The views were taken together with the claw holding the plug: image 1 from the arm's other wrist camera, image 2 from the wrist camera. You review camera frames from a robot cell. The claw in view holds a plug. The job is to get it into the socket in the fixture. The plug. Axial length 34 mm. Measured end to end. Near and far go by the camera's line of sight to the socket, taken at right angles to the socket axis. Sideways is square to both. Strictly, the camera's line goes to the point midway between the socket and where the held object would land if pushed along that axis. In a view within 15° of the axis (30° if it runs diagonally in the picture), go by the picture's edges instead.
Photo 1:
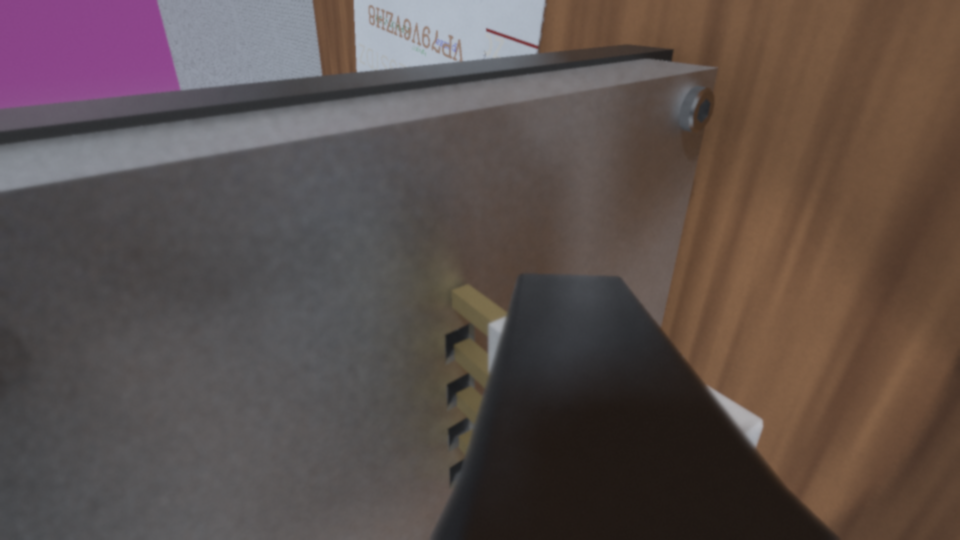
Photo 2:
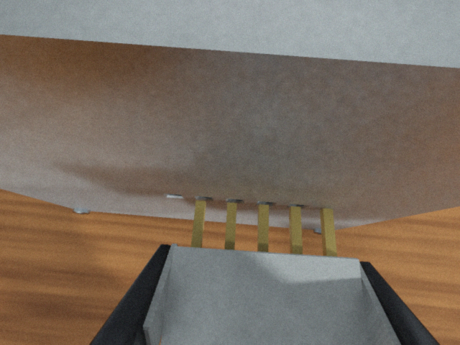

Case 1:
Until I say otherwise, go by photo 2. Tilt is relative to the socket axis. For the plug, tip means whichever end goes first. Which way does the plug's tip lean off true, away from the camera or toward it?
Away
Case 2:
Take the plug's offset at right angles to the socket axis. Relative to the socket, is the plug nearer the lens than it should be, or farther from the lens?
Farther
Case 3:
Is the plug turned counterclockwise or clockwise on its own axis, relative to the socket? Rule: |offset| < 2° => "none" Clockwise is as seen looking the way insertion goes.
none
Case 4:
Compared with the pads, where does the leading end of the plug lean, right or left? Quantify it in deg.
1° left
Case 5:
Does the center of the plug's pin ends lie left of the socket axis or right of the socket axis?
right
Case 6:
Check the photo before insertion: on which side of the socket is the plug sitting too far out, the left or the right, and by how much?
The right, 7 mm
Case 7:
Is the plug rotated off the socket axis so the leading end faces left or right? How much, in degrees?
1° left
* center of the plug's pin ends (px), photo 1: [464, 396]
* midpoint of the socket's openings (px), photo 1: [461, 432]
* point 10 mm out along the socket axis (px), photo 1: [508, 478]
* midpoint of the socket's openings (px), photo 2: [235, 201]
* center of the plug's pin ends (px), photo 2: [263, 205]
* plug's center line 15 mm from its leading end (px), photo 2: [262, 268]
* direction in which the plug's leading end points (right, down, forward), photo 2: [0.06, -0.93, 0.36]
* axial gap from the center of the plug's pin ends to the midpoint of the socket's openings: 1 mm
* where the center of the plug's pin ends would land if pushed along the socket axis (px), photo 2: [263, 203]
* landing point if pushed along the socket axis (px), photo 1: [461, 393]
